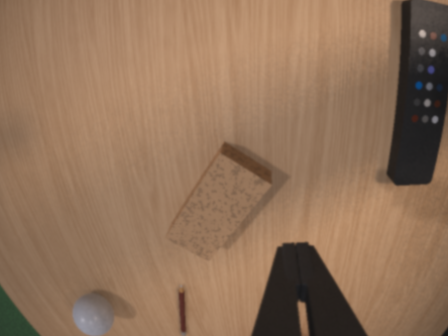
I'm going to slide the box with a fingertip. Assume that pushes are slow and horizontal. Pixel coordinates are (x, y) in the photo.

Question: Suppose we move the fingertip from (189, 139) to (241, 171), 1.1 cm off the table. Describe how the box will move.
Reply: It slides, and turns clockwise by about 30° (seen from above).
